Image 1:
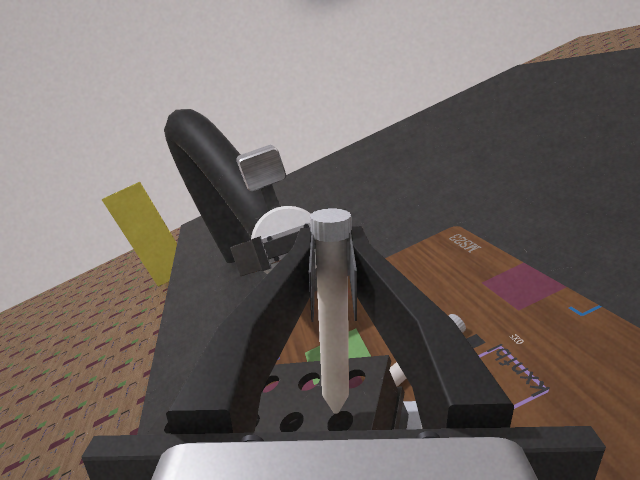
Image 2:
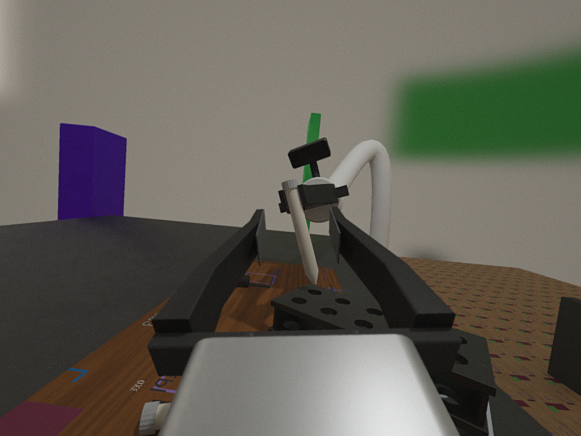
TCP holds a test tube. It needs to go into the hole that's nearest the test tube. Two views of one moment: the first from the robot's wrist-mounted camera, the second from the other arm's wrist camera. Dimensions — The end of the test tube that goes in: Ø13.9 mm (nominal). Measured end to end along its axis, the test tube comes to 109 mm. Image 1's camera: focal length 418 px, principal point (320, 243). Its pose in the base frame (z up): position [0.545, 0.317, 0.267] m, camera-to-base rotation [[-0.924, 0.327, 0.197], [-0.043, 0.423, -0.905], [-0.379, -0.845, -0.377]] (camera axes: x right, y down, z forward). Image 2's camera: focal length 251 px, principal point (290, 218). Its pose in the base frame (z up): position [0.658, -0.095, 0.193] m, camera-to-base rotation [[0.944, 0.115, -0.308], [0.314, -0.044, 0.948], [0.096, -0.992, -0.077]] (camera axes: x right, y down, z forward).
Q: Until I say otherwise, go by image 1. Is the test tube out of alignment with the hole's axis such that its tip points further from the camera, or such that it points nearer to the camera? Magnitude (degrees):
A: 7 deg further

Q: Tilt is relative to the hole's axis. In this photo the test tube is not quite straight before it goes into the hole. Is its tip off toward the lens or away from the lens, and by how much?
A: Away from the lens, 7°

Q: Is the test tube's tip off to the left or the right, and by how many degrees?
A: The left, 19°

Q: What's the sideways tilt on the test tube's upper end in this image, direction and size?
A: Right, 19°

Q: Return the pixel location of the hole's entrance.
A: (340, 422)

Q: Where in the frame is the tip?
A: (336, 410)

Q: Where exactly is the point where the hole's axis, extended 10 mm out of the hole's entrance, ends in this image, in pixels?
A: (333, 409)

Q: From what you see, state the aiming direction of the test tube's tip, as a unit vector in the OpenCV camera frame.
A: [0.04, 0.91, 0.41]

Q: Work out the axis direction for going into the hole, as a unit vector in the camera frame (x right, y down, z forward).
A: [0.38, 0.85, 0.38]

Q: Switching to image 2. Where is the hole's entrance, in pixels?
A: (314, 292)

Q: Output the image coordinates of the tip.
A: (314, 284)

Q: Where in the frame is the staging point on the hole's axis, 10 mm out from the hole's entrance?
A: (315, 282)

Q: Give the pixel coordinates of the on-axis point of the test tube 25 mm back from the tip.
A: (309, 260)

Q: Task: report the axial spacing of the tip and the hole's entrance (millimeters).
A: 8.3

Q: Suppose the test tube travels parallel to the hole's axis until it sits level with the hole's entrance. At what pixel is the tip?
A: (314, 292)

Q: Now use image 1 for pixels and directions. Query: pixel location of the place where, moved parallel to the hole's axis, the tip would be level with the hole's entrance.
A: (341, 421)

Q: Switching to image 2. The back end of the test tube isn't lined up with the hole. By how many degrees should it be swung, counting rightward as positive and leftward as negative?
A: +20°

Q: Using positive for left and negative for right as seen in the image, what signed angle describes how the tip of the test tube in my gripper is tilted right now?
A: -20°

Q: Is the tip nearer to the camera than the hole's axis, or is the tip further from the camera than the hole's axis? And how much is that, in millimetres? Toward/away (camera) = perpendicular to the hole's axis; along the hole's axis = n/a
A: 0.1 mm further

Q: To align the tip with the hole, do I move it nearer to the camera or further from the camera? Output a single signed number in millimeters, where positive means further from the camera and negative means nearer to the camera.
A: -0.1
